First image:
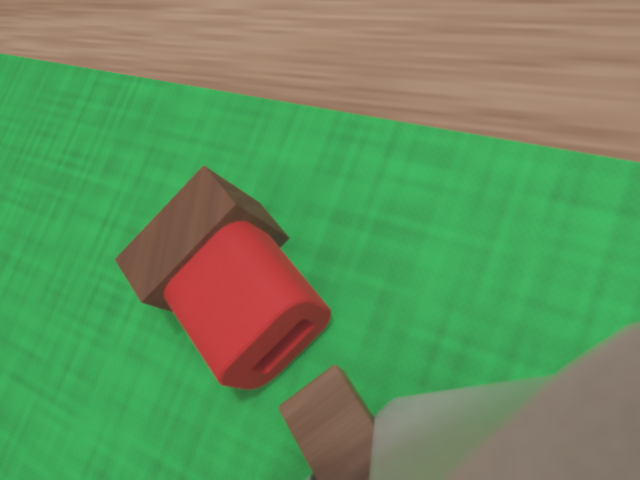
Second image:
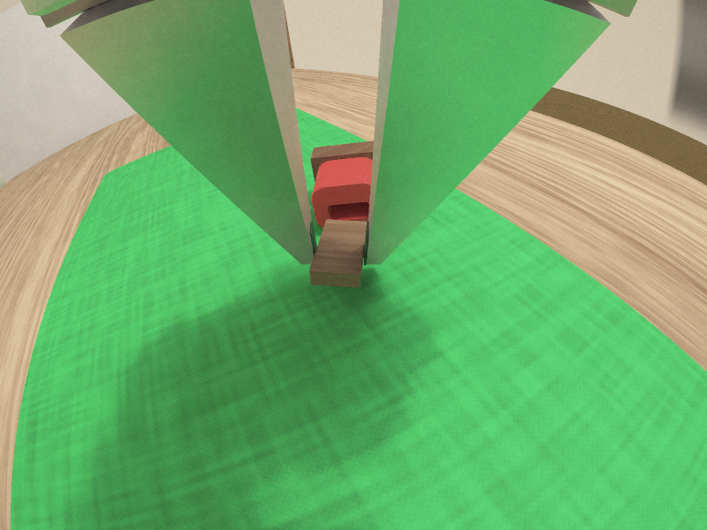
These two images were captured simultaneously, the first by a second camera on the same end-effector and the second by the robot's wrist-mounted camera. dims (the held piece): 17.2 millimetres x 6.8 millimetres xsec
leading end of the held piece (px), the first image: (310, 387)
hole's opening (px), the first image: (284, 346)
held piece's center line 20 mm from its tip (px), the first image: (353, 461)
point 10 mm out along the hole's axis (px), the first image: (306, 377)
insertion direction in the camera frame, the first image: [-0.57, -0.65, 0.50]
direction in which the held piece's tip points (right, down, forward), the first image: [-0.48, -0.68, 0.56]
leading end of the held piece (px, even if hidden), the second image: (346, 226)
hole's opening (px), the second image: (348, 211)
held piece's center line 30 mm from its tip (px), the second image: (337, 269)
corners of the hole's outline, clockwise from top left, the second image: (326, 205), (368, 201), (370, 217), (329, 221)
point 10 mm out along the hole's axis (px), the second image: (348, 223)
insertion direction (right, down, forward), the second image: [0.01, -0.63, 0.77]
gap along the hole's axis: 12.6 mm
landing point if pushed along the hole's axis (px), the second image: (347, 211)
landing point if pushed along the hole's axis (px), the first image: (282, 348)

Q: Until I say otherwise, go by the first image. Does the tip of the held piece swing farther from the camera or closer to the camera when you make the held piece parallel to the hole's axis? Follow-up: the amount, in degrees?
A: closer, 3 deg

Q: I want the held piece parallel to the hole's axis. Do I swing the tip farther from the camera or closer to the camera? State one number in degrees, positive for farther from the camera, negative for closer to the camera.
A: -3

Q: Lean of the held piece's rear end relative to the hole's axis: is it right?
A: no

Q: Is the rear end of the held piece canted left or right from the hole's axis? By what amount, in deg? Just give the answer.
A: left, 6 deg

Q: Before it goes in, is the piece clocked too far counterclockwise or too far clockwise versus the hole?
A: clockwise

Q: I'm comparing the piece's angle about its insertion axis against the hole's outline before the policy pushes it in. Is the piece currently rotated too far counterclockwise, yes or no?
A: No.

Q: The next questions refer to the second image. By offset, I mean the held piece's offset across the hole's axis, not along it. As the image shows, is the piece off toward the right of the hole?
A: No

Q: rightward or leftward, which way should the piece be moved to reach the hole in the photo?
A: rightward
